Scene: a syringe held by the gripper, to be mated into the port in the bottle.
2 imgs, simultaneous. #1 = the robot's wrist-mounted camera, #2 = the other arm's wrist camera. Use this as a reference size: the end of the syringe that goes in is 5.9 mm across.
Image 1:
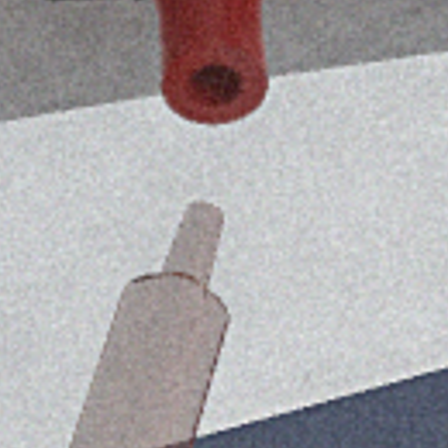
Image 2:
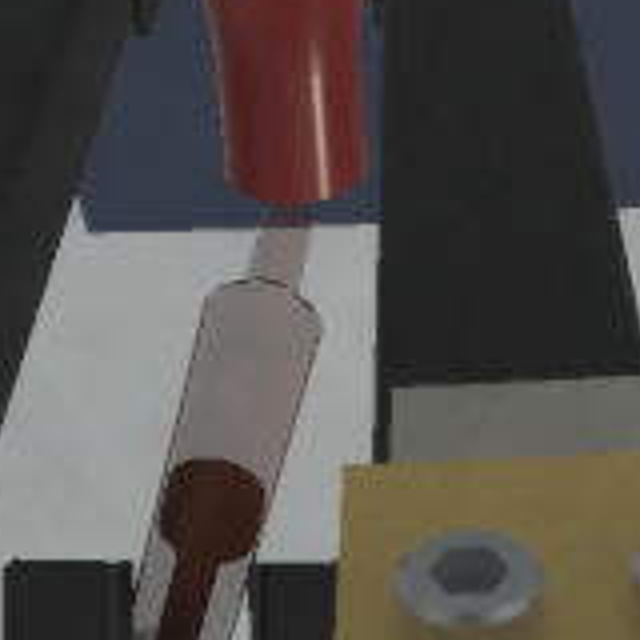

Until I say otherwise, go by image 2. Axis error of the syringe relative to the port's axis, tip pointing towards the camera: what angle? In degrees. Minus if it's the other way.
6
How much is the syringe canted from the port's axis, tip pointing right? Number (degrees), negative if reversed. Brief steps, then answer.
Tip at (291, 210)
50 mm back along its center line: (201, 548)
If it were straight, that would be at (323, 582)
The difference has a component of 119.2 px left
At about 8.83 px/mm, that's 119.2 / 8.83 = 13.5 mm
Its rear end leans asin(13.5 / 50) = 16° that way, so its tip points right
=> 16
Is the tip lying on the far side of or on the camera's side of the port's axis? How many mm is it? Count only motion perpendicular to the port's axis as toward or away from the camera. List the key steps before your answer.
Image 2: tip at (291, 210), port at (296, 168)
Image 1: tip at (205, 214), port at (214, 85)
Let g be the gap along the axis, d the offset away from image 2's camera, and s the offset to the right in image 2
s ≈ -0.7 mm
In image 2 it looks 4.1 mm out along the axis: 0.88 g - 0.48 d = 4.1
In image 1 it looks 15.3 mm out along the axis: 0.66 g + 0.74 d + 0.09 s = 15.3
Solving: g = 10.8 mm, d = 11.2 mm
=> Far side, 11.2 mm
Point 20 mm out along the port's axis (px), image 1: (222, 205)
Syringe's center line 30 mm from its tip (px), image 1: (139, 422)
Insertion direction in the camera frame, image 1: [-0.02, -0.82, 0.57]
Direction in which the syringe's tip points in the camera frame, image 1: [0.26, -0.84, 0.48]
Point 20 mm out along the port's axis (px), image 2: (310, 347)
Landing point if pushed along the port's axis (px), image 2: (284, 115)
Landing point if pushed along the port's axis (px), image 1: (201, 152)
